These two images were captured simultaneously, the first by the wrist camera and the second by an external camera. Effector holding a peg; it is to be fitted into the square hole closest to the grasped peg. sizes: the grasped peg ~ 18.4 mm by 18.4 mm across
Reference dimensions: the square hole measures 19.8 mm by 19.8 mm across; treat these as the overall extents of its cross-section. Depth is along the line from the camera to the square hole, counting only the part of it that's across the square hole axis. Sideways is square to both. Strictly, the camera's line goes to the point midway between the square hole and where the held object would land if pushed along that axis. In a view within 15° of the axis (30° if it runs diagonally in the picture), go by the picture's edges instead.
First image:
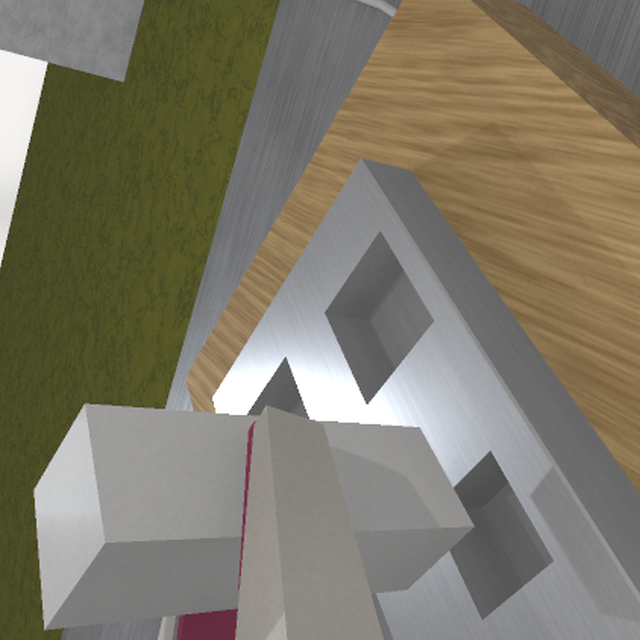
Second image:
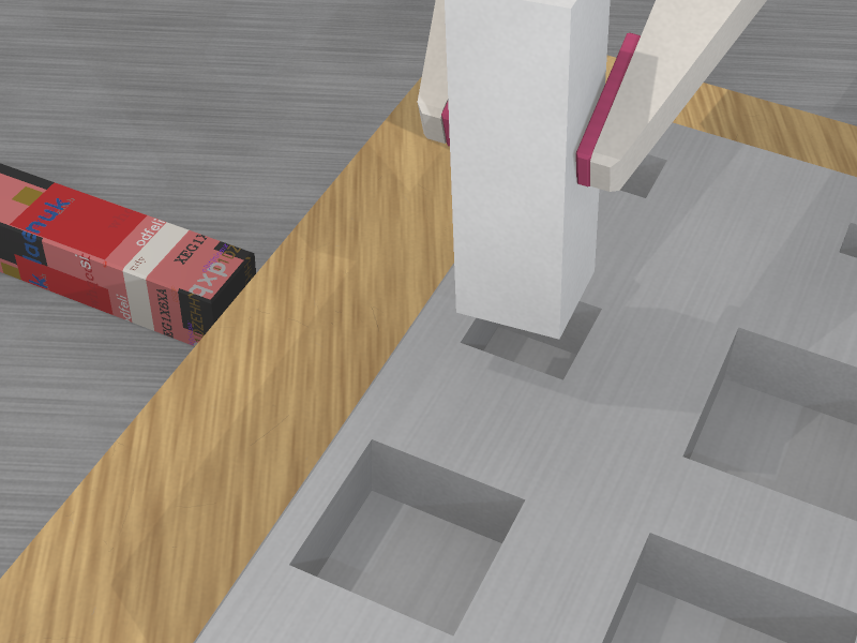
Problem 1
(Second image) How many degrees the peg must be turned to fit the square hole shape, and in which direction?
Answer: 2° clockwise
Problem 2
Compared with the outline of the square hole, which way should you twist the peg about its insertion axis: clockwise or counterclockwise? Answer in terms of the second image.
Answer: Twist it clockwise.
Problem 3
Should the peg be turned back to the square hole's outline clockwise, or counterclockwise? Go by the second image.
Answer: clockwise
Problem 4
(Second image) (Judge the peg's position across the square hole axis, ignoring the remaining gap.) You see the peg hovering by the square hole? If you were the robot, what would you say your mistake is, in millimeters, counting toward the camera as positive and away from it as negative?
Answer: +5 mm
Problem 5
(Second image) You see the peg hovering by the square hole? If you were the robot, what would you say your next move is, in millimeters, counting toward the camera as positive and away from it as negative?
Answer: -5 mm
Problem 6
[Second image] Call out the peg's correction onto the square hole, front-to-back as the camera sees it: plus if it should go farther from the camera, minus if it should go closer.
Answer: +5 mm
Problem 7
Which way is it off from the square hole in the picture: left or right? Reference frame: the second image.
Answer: Left
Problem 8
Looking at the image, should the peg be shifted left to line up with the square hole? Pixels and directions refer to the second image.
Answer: No
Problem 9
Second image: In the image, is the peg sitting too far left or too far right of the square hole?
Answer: Left
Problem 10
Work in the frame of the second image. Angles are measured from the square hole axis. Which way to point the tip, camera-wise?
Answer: Away from the camera.
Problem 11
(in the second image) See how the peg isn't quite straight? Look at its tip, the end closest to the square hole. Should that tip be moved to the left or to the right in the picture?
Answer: Left
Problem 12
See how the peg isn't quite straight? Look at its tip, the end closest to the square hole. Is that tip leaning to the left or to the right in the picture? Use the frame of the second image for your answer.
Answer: Right
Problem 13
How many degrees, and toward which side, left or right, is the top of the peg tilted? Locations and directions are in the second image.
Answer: 5 degrees, left
